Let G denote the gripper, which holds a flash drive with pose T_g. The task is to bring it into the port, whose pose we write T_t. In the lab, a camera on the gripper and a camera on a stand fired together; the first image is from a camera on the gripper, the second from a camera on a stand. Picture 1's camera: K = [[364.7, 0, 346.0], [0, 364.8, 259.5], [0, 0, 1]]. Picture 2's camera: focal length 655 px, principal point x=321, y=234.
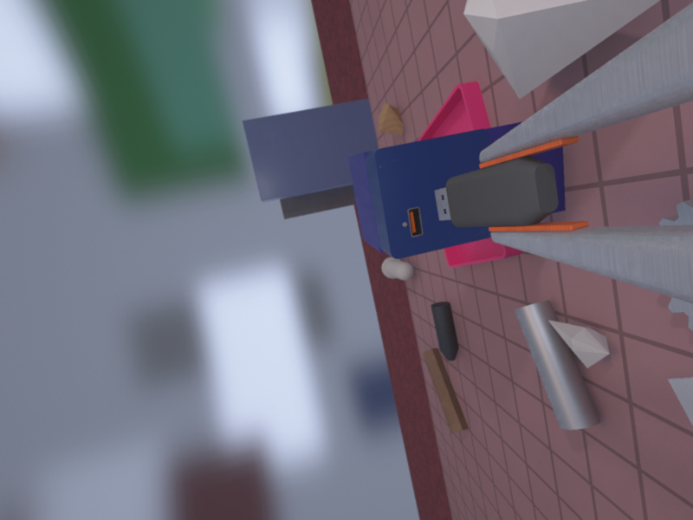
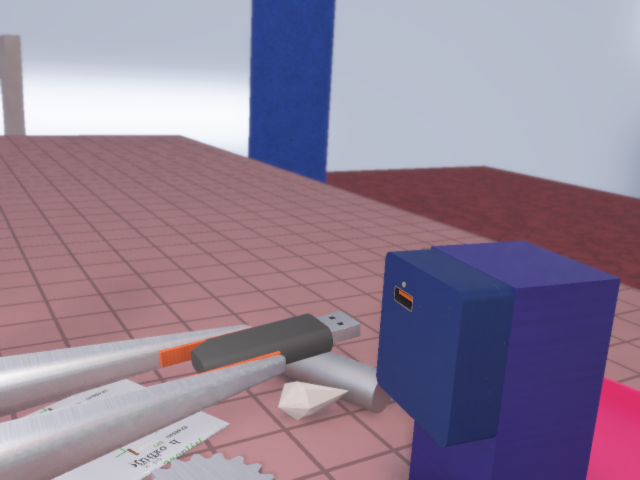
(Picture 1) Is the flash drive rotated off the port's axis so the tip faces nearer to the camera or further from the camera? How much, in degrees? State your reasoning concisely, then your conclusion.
Tip at x=441, y=204
50 mm back along its center line: x=537, y=189
If it were straight, that would be at x=523, y=218
The difference has a component of 6.0 px further from the camera
At about 3.42 px/mm, that's 6.0 / 3.42 = 1.8 mm
Its back end leans asin(1.8 / 50) = 2° that way, so its tip points nearer to the camera
So: nearer, 2°
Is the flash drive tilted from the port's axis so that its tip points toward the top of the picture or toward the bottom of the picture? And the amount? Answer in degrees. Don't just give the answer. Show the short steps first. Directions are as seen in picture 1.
Tip at x=441, y=204
50 mm back along its center line: x=537, y=189
If it were straight, that would be at x=523, y=218
The difference has a component of 31.4 px toward the top of the picture
At about 4.02 px/mm, that's 31.4 / 4.02 = 7.8 mm
Its back end leans asin(7.8 / 50) = 9° that way, so its tip points toward the bottom of the picture
So: down, 9°
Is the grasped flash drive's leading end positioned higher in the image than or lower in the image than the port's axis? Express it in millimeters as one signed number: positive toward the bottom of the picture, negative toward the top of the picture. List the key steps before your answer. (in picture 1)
Tip at x=441, y=204, port at x=415, y=222
Gap along the axis ≈ 24.5 mm
Pushed straight in, it lands at x=419, y=200
Its miss has a component of 21.6 px toward the top of the picture
Scale that way ≈ 2.22 px/mm
Offset = 21.6 / 2.22 = 9.7 mm
So: -9.7
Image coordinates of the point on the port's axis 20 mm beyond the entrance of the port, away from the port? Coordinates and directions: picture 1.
x=432, y=227
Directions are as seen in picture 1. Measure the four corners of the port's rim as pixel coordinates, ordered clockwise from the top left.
x=408, y=209, x=418, y=207, x=422, y=233, x=412, y=236
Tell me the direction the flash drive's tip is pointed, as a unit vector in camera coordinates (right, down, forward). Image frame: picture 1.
[-0.24, -0.07, 0.97]
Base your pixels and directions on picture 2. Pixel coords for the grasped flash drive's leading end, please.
x=351, y=323
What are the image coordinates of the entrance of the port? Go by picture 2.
x=403, y=298
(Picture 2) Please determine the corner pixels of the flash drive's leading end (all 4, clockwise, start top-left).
x=341, y=310, x=361, y=323, x=361, y=336, x=341, y=322
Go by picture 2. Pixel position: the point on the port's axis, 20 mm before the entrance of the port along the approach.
x=352, y=303
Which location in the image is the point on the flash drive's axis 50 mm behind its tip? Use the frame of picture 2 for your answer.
x=207, y=362
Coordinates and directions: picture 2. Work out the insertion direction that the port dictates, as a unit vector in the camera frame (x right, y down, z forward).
[0.92, -0.05, 0.38]
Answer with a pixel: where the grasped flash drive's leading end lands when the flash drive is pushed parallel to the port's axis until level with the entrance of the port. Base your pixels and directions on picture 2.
x=415, y=316
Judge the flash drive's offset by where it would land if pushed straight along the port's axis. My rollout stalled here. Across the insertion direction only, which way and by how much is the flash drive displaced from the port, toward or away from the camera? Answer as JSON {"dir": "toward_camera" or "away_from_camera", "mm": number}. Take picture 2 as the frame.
{"dir": "toward_camera", "mm": 7.2}
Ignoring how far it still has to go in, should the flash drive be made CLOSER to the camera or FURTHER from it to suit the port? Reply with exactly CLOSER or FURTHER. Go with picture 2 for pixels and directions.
FURTHER
